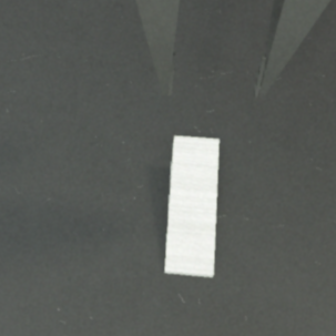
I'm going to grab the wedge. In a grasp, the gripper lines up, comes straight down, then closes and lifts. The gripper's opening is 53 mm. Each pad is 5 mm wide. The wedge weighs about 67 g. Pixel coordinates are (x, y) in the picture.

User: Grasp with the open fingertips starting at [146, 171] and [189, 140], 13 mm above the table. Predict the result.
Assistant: It slips out as the fingers close.
